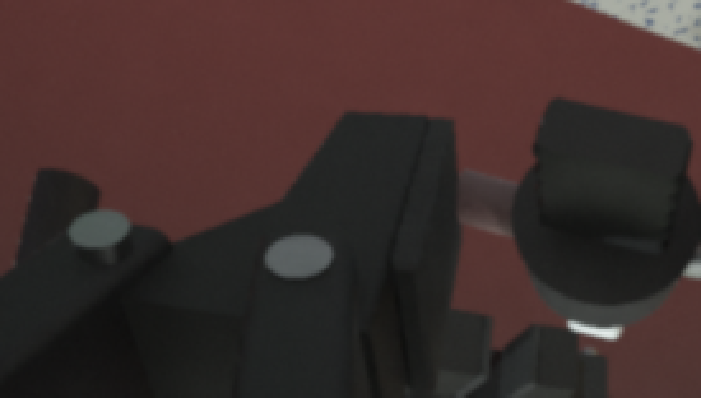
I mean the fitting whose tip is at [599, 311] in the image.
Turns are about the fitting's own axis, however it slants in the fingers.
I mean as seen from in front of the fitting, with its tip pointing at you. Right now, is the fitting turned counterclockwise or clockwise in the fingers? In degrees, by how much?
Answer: 15° counterclockwise
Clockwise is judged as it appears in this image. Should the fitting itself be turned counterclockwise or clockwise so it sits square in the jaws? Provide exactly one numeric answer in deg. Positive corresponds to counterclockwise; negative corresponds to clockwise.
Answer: 15
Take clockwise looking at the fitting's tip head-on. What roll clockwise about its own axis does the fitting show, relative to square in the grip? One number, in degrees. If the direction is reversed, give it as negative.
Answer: -15
